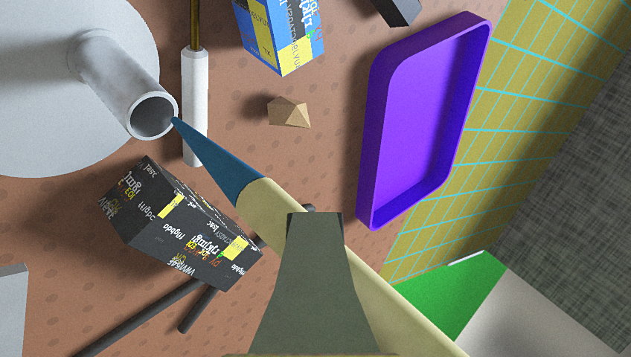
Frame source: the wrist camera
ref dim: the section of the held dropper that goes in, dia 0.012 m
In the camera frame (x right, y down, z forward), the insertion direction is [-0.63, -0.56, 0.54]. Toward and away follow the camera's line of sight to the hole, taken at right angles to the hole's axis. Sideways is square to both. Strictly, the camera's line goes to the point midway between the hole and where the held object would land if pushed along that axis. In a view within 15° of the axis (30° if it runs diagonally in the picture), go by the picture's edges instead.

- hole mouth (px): [152, 117]
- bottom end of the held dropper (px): [174, 119]
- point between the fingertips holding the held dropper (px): [315, 241]
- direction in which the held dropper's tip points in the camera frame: [-0.66, -0.55, 0.52]
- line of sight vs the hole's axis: 39 degrees
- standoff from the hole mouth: 6.1 mm
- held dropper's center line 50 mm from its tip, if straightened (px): [266, 215]
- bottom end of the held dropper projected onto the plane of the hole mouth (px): [164, 110]
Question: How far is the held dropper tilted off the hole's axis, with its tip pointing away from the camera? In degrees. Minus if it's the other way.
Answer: -1
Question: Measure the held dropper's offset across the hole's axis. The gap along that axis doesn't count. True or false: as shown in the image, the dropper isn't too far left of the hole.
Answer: True
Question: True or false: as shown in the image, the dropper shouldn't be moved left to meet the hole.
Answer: False
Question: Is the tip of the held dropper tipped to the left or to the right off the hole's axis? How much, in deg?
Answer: left, 2 degrees
